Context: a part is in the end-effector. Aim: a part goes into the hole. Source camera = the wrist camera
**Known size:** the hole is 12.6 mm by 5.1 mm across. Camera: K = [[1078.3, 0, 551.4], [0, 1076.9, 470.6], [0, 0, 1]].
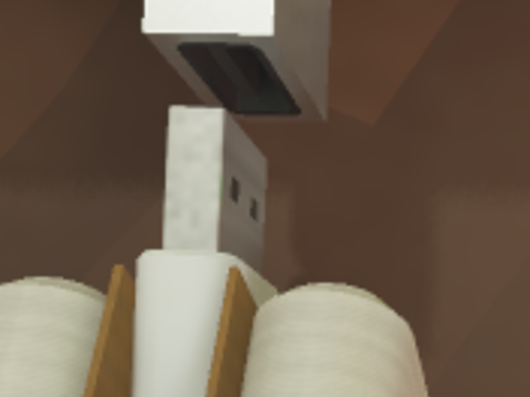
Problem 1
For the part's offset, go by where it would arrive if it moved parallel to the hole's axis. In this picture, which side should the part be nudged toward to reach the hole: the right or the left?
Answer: It should be nudged toward the right.

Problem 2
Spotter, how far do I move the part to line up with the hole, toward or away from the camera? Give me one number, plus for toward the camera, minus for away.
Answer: +3 mm

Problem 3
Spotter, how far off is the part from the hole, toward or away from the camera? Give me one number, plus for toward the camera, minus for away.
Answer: -3 mm
